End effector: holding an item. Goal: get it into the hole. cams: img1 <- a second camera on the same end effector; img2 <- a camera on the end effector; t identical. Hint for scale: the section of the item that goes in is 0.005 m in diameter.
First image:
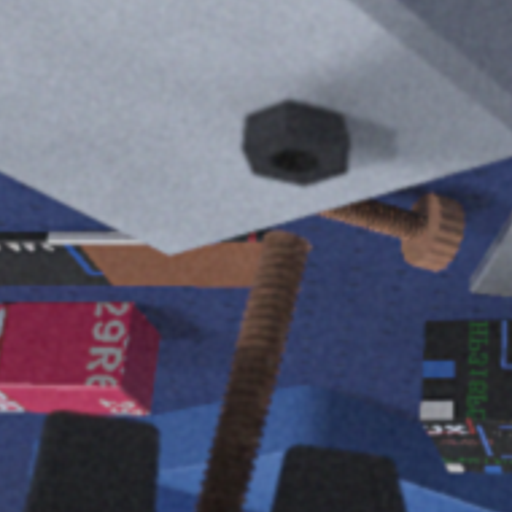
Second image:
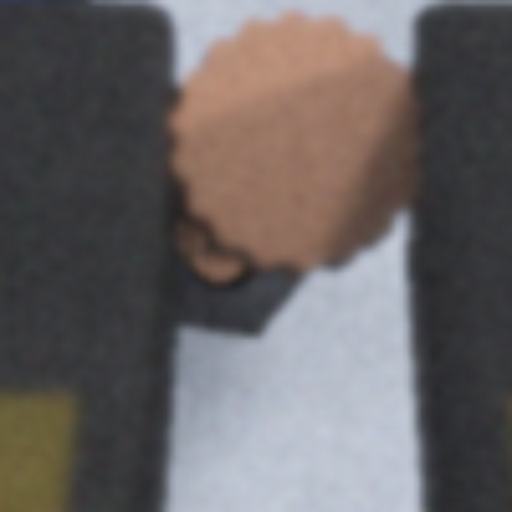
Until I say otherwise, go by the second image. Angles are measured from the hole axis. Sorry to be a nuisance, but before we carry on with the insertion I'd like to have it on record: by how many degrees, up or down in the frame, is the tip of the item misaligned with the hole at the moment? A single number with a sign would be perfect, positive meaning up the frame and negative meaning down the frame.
-3°

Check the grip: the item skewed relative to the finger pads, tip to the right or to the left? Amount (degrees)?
left, 8°

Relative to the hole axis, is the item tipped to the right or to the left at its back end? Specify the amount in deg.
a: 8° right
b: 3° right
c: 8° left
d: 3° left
a
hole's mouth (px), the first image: [295, 161]
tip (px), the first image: [287, 240]
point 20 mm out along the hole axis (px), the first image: [278, 342]
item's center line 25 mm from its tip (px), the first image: [227, 477]
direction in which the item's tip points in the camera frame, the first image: [0.25, -0.92, 0.30]
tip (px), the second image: [219, 239]
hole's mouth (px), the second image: [224, 249]
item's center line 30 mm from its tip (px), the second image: [280, 162]
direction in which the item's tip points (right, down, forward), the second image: [-0.13, 0.31, 0.94]
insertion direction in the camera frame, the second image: [0.01, 0.27, 0.96]
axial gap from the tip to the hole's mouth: 9.0 mm
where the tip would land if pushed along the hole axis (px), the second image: [224, 250]
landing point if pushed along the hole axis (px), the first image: [295, 161]

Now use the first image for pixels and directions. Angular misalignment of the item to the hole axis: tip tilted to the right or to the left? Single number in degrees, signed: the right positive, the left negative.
+8

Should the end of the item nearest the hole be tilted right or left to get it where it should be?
left

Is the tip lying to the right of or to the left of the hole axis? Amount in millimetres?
0.0 mm
